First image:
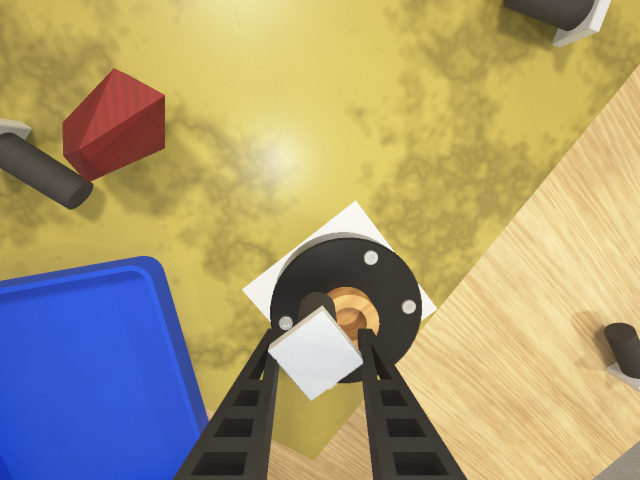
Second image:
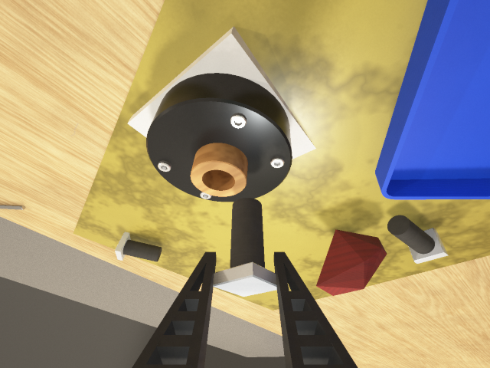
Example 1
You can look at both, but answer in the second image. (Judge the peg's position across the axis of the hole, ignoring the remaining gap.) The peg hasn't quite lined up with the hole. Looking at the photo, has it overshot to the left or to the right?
It has overshot to the right.
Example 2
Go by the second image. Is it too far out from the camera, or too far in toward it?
Too far out from the camera, 9.0 mm.
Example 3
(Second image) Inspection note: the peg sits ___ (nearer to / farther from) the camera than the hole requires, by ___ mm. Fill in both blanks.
Farther from, 9.0 mm
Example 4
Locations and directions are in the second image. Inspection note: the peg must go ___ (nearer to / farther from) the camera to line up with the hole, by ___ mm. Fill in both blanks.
Nearer to, 9.0 mm
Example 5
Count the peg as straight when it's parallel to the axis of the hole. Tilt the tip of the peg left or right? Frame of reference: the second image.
Right
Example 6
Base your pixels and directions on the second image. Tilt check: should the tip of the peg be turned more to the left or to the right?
right
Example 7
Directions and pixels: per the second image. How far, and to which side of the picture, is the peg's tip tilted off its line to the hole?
3° to the left
